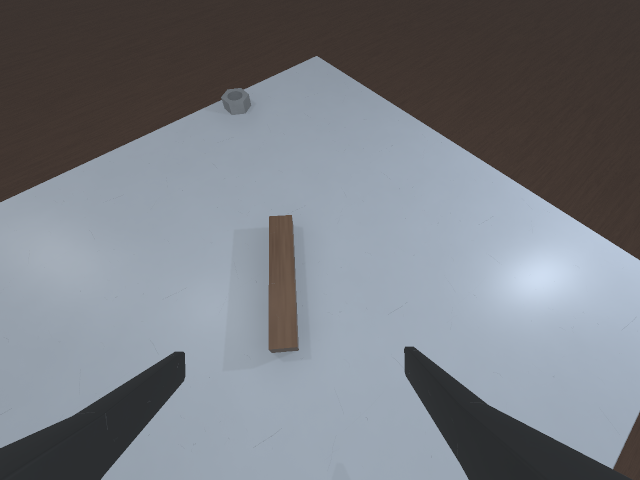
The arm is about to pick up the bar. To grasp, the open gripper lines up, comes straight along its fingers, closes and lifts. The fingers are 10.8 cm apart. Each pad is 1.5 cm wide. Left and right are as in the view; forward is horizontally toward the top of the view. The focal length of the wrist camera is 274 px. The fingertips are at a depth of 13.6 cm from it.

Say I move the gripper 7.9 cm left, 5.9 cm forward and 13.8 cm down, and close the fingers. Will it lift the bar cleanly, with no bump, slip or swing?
No
